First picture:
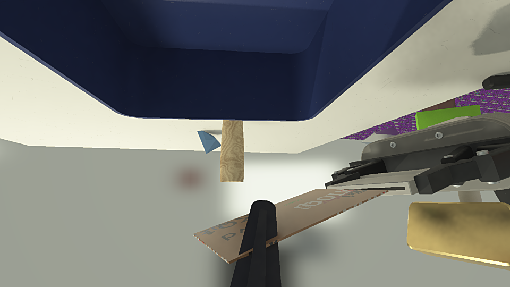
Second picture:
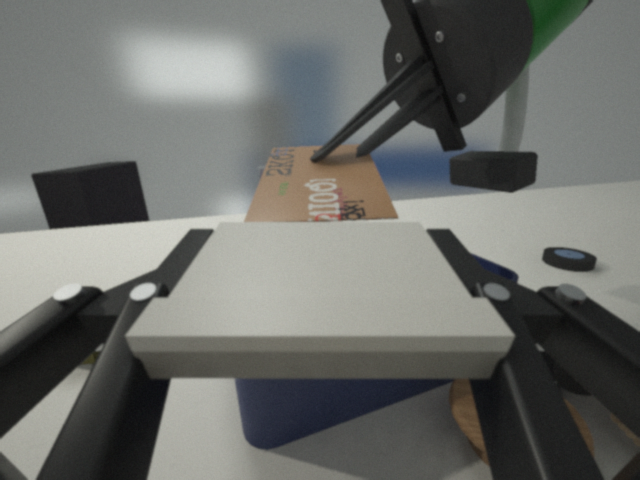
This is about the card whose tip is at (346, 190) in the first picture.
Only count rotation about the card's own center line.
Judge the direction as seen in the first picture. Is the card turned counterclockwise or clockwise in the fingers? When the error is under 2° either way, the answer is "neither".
counterclockwise
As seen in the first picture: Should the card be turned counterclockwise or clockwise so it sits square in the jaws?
clockwise
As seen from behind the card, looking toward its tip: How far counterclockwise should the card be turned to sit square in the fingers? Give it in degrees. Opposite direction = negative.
-30.1
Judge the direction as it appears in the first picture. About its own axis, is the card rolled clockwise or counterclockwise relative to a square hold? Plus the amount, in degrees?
counterclockwise, 30.1°
